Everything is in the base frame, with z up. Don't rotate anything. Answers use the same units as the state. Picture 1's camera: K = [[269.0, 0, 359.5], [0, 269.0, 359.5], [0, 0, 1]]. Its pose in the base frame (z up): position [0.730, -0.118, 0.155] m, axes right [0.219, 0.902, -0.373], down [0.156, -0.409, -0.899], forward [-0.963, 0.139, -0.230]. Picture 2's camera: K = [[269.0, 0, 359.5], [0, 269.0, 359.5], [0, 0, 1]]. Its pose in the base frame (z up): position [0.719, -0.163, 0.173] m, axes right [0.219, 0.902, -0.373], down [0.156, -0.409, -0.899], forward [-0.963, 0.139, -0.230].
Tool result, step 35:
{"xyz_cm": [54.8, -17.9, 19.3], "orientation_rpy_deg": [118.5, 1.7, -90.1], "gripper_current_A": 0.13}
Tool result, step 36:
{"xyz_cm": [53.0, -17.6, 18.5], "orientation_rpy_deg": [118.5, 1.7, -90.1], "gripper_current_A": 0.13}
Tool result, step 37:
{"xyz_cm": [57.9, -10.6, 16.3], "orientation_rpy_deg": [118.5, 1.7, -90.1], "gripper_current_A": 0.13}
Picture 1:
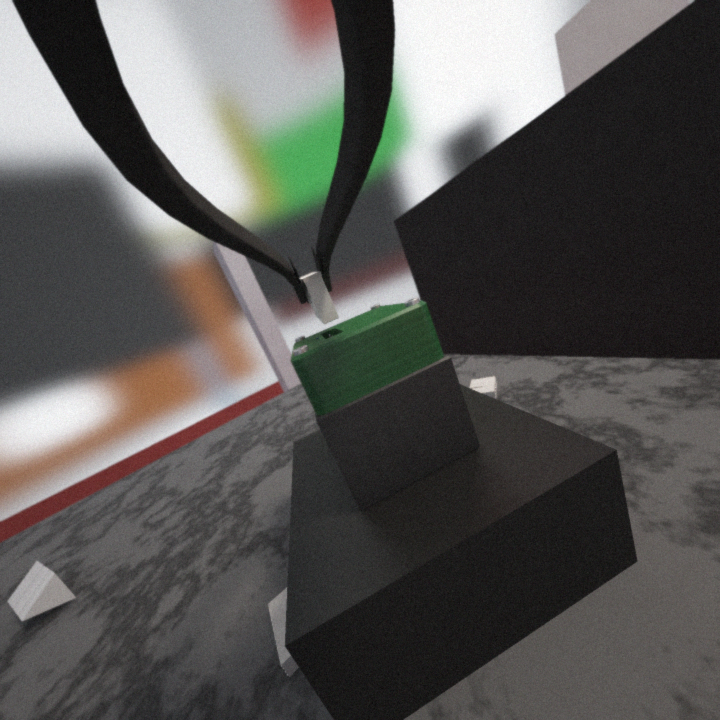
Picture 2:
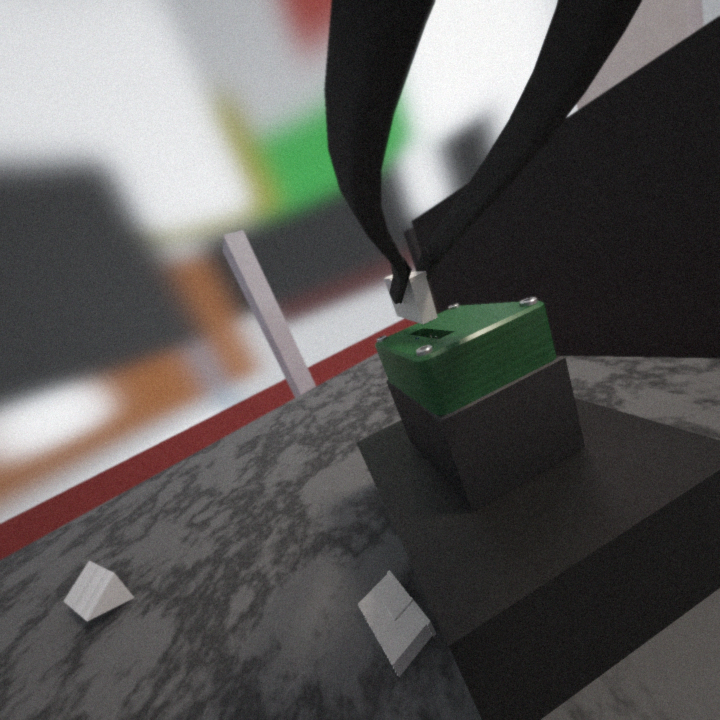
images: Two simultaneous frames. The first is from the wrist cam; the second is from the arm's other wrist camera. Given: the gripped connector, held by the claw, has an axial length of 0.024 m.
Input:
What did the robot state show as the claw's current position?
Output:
[57.9, -10.6, 16.3]
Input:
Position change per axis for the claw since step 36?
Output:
[4.9, 7.0, -2.2]
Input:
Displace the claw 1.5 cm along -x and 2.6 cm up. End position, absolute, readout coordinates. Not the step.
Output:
[56.4, -10.6, 18.9]
